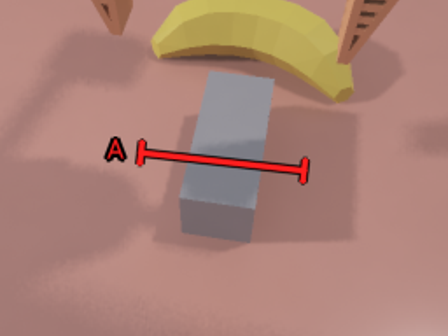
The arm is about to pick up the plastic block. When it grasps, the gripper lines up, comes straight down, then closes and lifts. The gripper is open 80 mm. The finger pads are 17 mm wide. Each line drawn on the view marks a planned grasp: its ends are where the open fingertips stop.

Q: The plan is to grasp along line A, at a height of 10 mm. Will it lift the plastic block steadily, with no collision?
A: Yes
